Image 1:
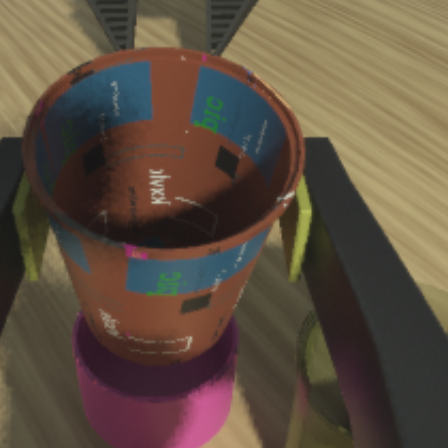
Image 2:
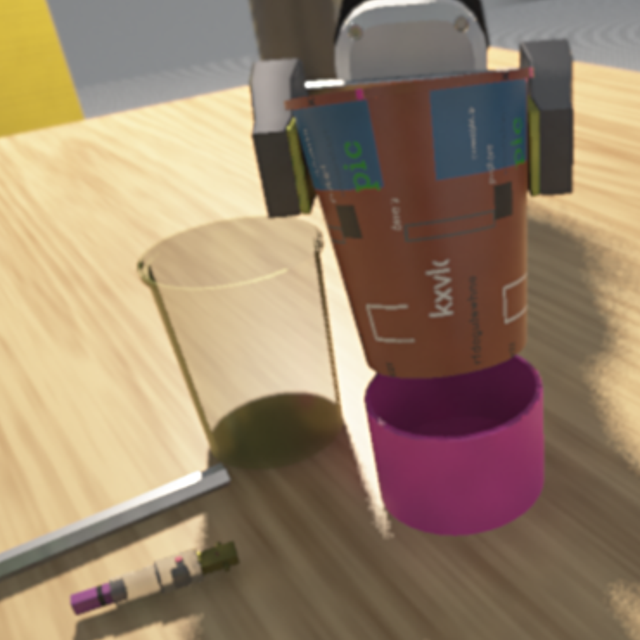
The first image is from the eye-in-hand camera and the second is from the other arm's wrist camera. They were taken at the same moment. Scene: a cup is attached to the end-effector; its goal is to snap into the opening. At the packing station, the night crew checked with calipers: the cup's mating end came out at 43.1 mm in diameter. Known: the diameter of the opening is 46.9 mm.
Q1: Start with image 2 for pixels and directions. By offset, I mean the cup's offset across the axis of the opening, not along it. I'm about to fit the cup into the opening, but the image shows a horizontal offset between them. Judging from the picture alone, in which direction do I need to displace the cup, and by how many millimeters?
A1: Right, 0.8 mm.

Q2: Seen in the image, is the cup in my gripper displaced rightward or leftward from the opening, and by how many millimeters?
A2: Leftward, 0.8 mm

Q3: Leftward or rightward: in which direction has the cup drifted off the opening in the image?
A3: Leftward

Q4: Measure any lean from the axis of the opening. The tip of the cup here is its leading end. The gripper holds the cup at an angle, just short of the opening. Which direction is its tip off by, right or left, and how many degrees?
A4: Right, 2.3 degrees

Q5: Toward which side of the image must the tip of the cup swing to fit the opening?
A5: Left

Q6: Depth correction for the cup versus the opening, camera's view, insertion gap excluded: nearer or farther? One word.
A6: farther

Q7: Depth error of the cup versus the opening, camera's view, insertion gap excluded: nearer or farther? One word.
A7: nearer

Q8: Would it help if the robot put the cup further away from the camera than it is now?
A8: Yes

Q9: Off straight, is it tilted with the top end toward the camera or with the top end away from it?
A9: Top away
